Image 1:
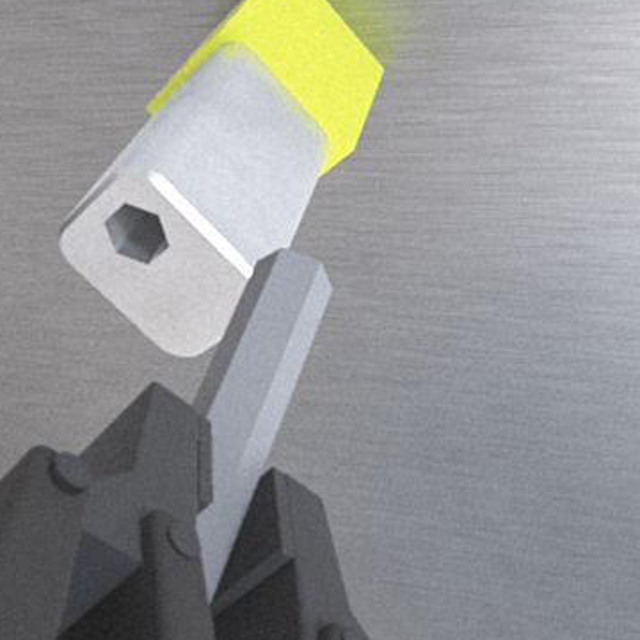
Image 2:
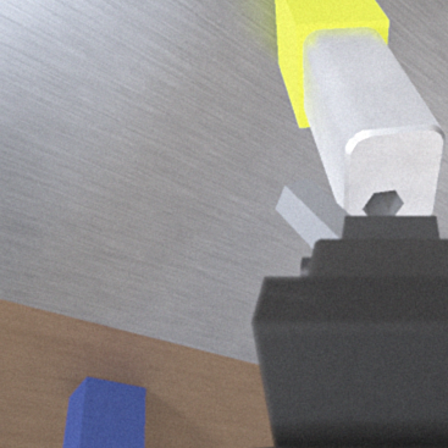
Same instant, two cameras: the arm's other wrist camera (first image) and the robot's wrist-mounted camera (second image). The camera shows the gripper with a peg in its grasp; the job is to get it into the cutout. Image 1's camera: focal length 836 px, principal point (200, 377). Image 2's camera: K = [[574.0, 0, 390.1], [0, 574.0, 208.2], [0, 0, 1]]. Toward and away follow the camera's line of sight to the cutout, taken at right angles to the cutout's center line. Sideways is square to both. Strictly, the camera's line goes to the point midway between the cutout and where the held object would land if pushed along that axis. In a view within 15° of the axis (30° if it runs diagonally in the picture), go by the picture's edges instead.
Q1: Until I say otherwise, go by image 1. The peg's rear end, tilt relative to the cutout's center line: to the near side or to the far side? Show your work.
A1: If it were straight, the peg would be seen about 34° from end-on
It's seen about 54° from end-on
Its rear end leans 54 - 34 = 20° to the far side, so its tip points to the near side
Answer: far side
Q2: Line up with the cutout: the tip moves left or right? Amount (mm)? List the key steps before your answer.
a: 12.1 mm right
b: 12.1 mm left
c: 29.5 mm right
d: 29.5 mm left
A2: Tip at (295, 271), cutout at (136, 234)
Gap along the axis ≈ 15.8 mm
Pushed straight in, it lands at (313, 226)
Its miss has a component of 150.9 px right
Scale that way ≈ 5.12 px/mm
Offset = 150.9 / 5.12 = 29.5 mm
Answer: d
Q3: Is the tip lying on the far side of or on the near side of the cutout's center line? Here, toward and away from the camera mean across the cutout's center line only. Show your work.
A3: Image 1: tip at (295, 271), cutout at (136, 234)
Image 2: tip at (297, 199), cutout at (383, 206)
Let g be the gap along the axis, d the offset away from image 1's camera, and s the offset to the right in image 1
s ≈ 29.5 mm
In image 1 it looks -10.9 mm out along the axis: 0.61 g + 0.79 d - 0.11 s = -10.9
In image 2 it looks -20.6 mm across the axis (right is positive): 1.0 d + 0.05 s = -20.6
Solving: g = 16.0 mm, d = -22.1 mm
Answer: near side
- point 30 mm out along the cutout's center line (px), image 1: (77, 319)
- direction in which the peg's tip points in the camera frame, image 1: [0.37, -0.81, 0.46]
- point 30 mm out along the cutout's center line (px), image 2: (412, 271)
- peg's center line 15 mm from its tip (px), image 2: (324, 225)
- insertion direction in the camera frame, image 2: [-0.29, -0.64, 0.72]
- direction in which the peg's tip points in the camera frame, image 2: [-0.56, -0.45, 0.69]
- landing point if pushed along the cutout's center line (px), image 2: (288, 165)
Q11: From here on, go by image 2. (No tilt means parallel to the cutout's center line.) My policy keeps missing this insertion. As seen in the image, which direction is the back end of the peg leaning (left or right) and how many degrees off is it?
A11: Right, 19 degrees
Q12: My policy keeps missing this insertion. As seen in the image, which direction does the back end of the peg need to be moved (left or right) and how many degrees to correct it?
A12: Left, 19 degrees
